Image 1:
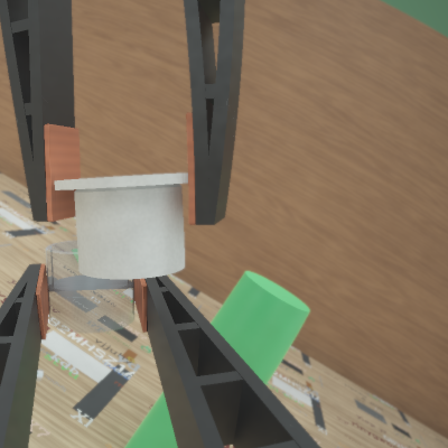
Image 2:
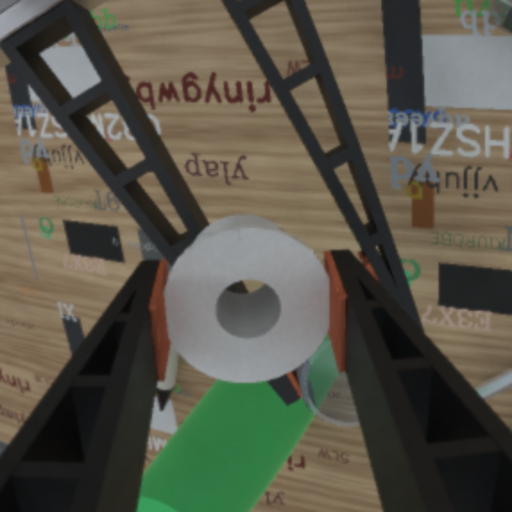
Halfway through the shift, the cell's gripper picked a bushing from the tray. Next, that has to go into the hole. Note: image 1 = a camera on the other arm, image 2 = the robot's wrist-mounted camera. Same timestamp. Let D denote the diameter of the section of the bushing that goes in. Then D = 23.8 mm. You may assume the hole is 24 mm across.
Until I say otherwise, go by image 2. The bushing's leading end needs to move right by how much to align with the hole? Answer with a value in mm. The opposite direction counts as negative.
19.1

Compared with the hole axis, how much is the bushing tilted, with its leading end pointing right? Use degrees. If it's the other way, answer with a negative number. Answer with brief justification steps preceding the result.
Leading end at (242, 267)
20 mm back along its center line: (248, 308)
If it were straight, that would be at (246, 308)
The difference has a component of 2.0 px right
At about 5.35 px/mm, that's 2.0 / 5.35 = 0.4 mm
Its tail end leans asin(0.4 / 20) = 1° that way, so its leading end points left
=> -1

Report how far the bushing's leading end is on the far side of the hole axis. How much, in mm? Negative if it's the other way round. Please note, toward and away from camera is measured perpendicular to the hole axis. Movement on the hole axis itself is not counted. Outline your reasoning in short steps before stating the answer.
Image 2: leading end at (242, 267), hole at (357, 380)
Image 1: leading end at (132, 267), hole at (89, 245)
Let g be the gap along the axis, d the offset away from image 2's camera, and s the offset to the right in image 2
s ≈ -19.1 mm
In image 2 it looks -30.2 mm out along the axis: 0.55 g + 0.83 d + 0.09 s = -30.2
In image 1 it looks -5.4 mm out along the axis: 0.99 g + 0.15 d + 0.04 s = -5.4
Solving: g = 0.6 mm, d = -34.7 mm
=> -34.7
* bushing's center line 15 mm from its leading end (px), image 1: (128, 200)
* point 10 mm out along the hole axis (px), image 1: (87, 213)
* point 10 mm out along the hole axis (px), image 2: (365, 403)
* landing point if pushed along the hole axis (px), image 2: (242, 266)
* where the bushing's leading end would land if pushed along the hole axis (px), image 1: (132, 269)

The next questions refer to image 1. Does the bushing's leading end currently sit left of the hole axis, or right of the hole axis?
right
